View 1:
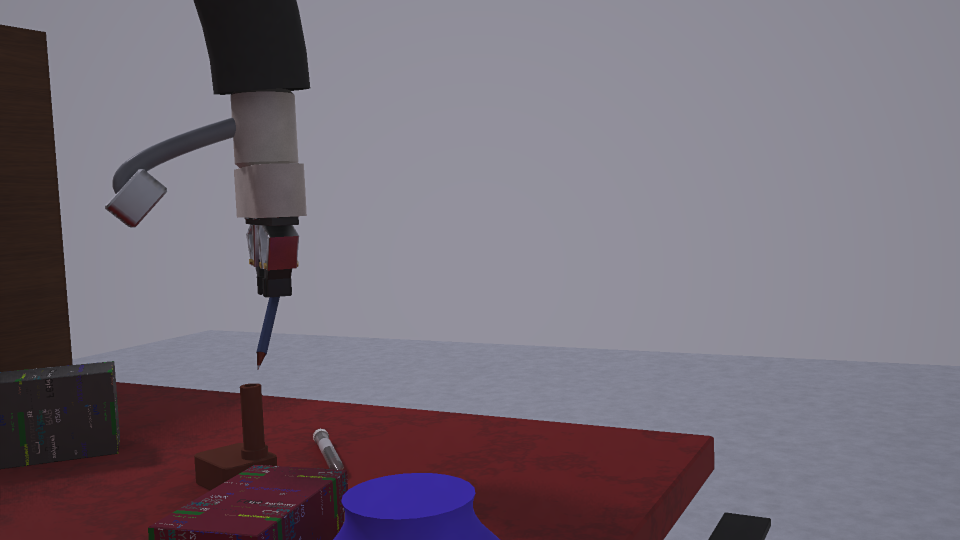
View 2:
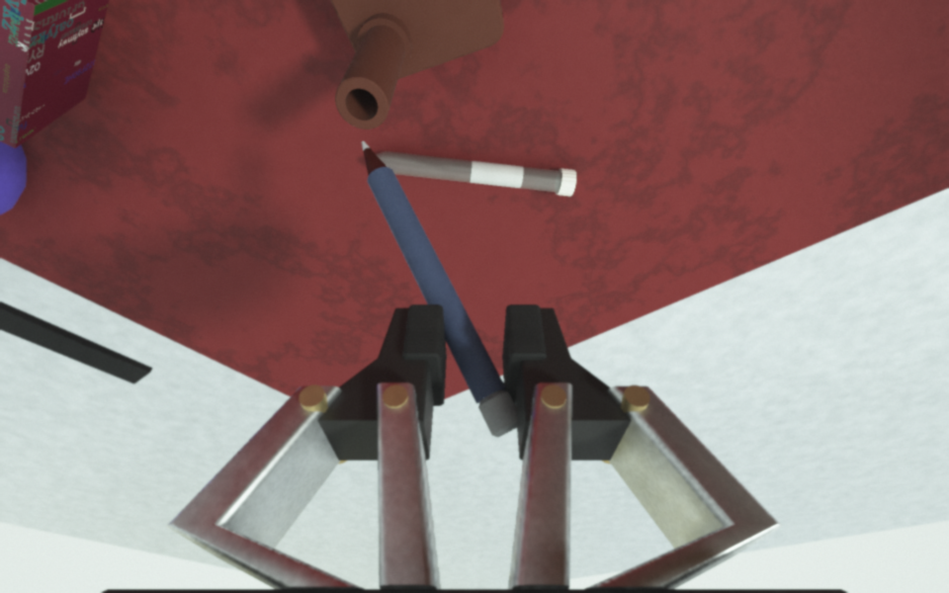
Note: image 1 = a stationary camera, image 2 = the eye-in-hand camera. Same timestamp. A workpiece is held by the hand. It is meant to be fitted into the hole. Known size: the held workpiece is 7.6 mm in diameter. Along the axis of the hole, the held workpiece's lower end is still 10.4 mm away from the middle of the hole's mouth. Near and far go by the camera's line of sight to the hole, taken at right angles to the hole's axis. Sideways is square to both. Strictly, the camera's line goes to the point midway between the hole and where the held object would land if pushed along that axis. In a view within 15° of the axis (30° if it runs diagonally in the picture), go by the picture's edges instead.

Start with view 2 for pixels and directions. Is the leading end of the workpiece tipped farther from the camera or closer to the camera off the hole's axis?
closer
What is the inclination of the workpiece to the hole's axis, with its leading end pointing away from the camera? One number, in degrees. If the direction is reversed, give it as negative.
-6
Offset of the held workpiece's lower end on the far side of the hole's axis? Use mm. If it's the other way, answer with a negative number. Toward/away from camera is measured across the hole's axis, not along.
5
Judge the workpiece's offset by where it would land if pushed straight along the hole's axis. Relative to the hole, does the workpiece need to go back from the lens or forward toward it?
Forward toward the lens, 5 mm.
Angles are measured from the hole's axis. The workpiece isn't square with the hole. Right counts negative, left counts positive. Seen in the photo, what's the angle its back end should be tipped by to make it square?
34°
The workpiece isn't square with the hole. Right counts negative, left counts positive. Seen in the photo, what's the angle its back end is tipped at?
-34°
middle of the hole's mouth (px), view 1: (250, 385)
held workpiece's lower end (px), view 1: (257, 370)
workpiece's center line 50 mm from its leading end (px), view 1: (272, 308)
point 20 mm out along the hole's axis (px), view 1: (248, 357)
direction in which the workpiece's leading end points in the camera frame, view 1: [-0.10, 0.87, -0.48]
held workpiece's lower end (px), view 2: (362, 142)
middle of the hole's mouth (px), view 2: (361, 104)
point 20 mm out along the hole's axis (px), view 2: (348, 139)
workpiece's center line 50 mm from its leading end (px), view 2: (438, 292)
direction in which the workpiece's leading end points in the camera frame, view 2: [-0.45, -0.84, 0.31]
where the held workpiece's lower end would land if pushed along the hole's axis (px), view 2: (368, 124)
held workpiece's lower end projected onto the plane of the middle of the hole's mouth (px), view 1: (258, 384)
